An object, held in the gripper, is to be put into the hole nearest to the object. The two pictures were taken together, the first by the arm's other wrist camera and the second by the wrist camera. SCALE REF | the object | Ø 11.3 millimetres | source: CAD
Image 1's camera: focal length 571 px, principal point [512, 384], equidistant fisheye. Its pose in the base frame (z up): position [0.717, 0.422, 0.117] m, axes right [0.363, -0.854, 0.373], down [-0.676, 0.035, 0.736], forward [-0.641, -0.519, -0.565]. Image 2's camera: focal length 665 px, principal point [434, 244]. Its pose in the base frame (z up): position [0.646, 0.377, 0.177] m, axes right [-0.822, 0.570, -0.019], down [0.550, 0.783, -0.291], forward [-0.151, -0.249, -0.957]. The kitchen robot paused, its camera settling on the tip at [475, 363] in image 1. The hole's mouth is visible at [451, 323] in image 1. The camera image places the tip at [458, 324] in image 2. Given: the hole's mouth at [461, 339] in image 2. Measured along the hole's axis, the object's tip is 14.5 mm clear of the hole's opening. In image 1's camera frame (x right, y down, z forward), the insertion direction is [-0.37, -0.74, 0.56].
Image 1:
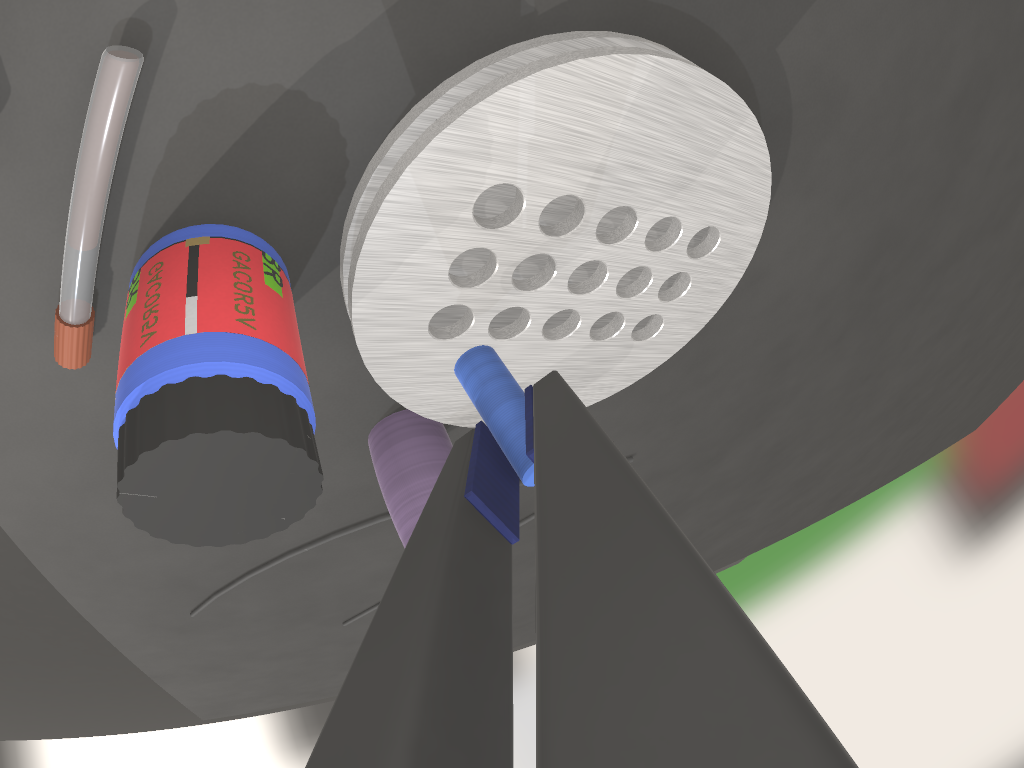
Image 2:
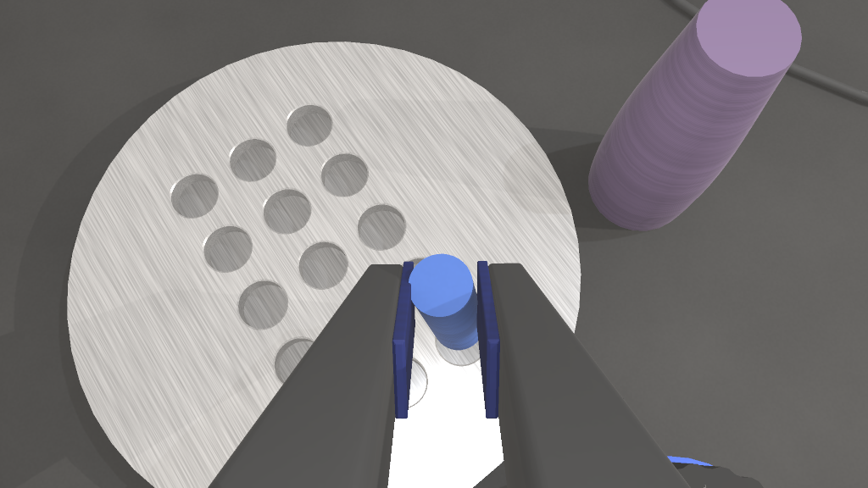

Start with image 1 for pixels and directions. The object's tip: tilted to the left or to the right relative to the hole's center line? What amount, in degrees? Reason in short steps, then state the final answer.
Tip at [475, 363]
20 mm back along its center line: [514, 422]
If it were straight, that would be at [505, 427]
The difference has a component of 10.1 px to the right
At about 4.49 px/mm, that's 10.1 / 4.49 = 2.2 mm
Its rear end leans asin(2.2 / 20) = 6° that way, so its tip points to the left
Answer: 6 degrees left

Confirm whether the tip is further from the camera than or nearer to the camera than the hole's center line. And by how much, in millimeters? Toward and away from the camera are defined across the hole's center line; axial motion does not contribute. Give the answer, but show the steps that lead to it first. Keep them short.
Tip at [475, 363], hole at [451, 323]
Gap along the axis ≈ 14.5 mm
Pushed straight in, it lands at [456, 322]
Its miss has a component of 1.7 px further from the camera
Scale that way ≈ 2.61 px/mm
Offset = 1.7 / 2.61 = 0.7 mm
Answer: 0.7 mm further

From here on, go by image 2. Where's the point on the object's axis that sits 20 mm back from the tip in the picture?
[448, 303]

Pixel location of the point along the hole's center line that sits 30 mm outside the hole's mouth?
[464, 316]

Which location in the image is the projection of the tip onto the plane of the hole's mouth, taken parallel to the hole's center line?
[457, 335]
